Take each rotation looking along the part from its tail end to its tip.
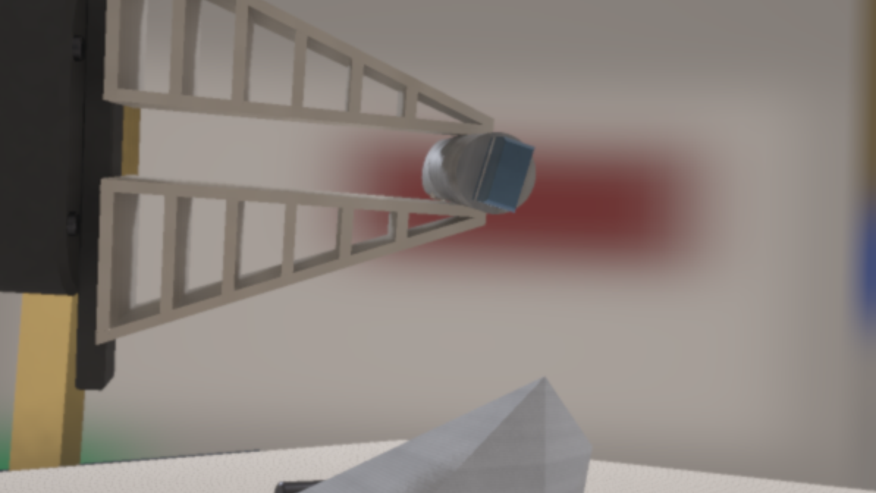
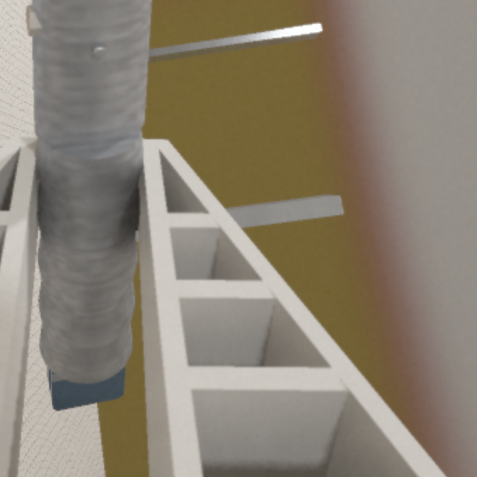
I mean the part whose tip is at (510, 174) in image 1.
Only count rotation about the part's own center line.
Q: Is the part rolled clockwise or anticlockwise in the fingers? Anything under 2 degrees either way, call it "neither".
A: Anticlockwise
